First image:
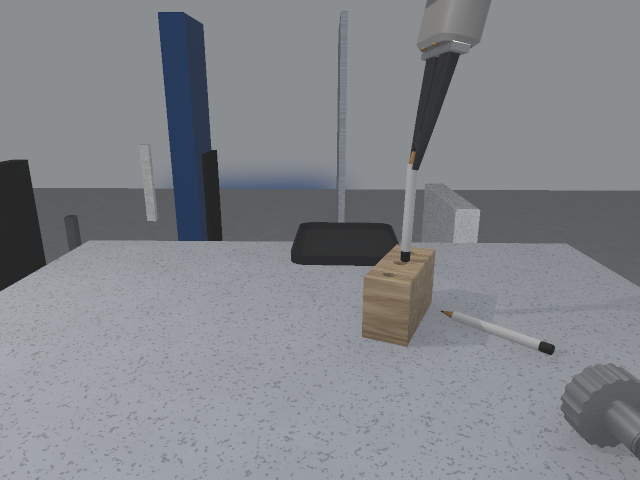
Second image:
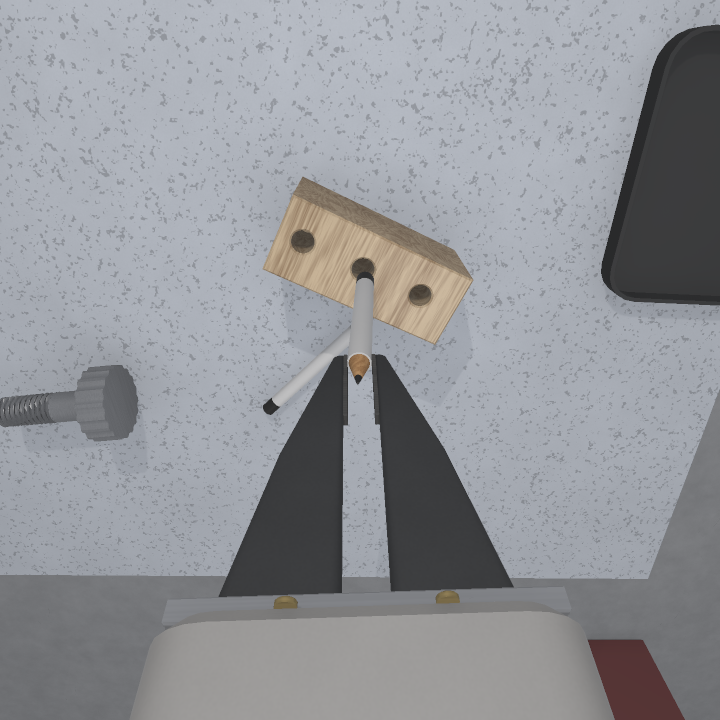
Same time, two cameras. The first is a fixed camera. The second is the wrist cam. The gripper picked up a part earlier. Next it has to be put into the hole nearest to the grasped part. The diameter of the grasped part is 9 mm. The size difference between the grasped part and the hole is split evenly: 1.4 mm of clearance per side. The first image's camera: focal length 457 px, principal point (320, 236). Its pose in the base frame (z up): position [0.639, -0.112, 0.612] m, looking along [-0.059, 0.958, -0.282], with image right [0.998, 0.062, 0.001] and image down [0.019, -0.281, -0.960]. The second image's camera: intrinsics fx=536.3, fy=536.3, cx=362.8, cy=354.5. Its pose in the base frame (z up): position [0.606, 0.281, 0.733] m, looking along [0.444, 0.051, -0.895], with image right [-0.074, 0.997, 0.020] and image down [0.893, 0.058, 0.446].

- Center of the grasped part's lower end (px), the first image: (404, 260)
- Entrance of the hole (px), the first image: (400, 262)
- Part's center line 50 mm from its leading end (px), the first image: (409, 208)
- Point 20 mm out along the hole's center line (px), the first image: (401, 241)
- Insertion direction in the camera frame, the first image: [0.00, 0.96, 0.28]
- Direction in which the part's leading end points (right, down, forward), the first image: [-0.02, 0.95, 0.33]
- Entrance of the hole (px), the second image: (363, 269)
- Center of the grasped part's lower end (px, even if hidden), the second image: (365, 279)
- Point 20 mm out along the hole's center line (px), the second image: (363, 282)
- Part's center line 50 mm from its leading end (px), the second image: (362, 318)
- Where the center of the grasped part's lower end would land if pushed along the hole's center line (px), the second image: (365, 278)
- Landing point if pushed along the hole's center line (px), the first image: (404, 262)

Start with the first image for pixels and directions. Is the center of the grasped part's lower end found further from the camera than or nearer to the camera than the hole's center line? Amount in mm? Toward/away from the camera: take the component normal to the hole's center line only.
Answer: Further, 2.0 mm

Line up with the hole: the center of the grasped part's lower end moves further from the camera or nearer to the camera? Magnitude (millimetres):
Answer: Nearer, 2.0 mm

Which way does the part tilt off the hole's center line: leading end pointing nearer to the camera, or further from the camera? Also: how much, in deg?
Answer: Further, 2°

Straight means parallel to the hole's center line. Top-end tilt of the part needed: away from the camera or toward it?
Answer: The top end needs tilting 2° away from the camera.

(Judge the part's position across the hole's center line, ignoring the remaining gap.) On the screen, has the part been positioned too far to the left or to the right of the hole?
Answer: It has been positioned too far to the right.

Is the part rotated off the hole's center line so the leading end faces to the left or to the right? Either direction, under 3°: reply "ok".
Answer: ok

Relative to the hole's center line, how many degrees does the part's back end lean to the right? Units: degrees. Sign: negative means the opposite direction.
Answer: 1

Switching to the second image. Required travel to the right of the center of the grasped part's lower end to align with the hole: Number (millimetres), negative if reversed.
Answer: -0.8

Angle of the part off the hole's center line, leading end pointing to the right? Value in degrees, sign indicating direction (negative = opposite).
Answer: 3

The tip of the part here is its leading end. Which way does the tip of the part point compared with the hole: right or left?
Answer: Right
